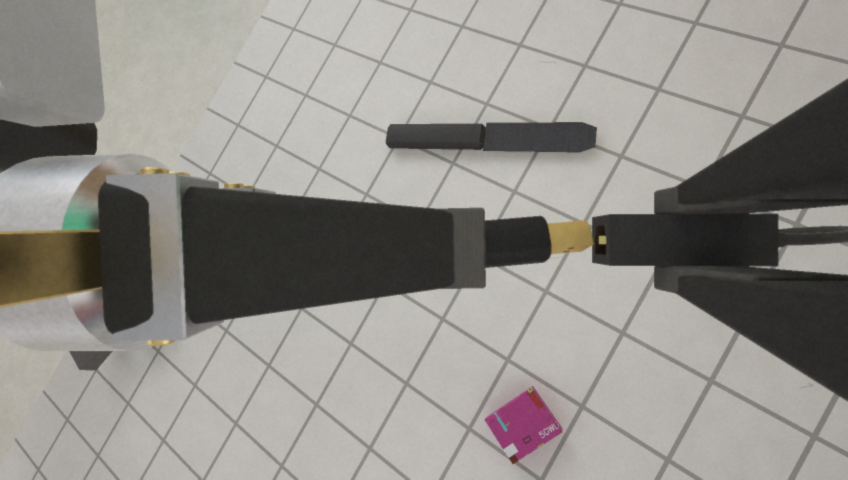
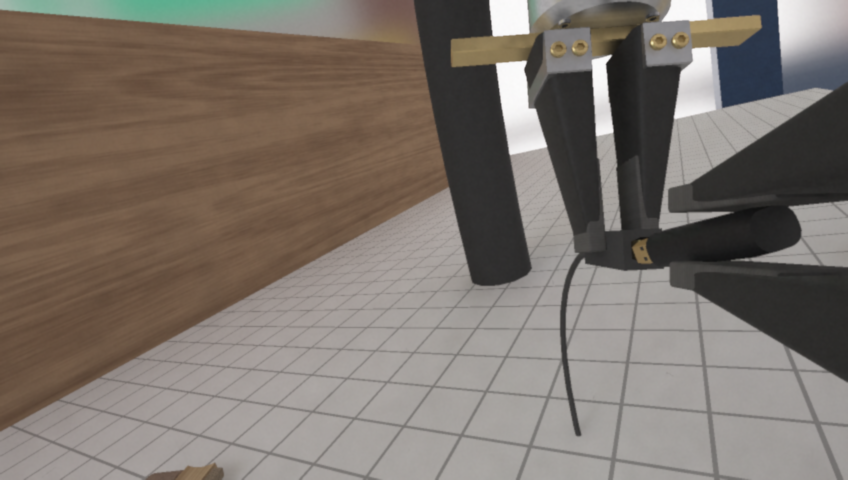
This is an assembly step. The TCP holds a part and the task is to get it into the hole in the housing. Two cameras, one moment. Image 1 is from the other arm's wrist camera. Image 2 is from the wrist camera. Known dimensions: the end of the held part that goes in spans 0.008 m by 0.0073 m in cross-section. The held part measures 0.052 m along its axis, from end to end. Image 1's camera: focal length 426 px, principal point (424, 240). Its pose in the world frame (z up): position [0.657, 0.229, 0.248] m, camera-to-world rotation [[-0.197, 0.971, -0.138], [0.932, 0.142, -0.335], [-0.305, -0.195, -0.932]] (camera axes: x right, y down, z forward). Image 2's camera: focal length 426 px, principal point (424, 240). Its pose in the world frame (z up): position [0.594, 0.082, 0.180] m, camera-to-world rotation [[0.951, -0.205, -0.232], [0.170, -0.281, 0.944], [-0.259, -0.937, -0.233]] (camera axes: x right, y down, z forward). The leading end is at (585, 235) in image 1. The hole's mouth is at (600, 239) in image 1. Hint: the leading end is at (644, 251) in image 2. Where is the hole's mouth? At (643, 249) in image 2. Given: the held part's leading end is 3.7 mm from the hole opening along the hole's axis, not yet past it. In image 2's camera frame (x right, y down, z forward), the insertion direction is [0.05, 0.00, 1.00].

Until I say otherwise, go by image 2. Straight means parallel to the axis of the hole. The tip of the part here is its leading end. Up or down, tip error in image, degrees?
Down 8°

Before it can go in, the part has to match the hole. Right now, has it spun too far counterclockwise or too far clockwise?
counterclockwise

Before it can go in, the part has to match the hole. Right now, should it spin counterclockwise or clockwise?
clockwise

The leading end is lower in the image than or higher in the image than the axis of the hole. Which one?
lower

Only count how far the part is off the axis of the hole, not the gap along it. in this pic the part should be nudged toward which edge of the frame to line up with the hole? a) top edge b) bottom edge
a

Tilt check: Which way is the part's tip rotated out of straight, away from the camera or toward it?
The tip is rotated 4° toward the camera.

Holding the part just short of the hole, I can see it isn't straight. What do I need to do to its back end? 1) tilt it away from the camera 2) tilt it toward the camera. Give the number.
2

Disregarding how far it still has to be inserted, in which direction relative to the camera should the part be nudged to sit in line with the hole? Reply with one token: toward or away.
away
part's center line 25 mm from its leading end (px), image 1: (497, 243)
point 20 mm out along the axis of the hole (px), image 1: (527, 239)
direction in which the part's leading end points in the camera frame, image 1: [0.99, -0.09, 0.06]
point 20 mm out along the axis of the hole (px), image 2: (674, 251)
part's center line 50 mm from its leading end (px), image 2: (766, 229)
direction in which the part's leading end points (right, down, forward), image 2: [-0.03, 0.13, 0.99]
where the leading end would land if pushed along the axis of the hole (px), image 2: (639, 251)
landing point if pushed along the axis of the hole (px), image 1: (599, 235)
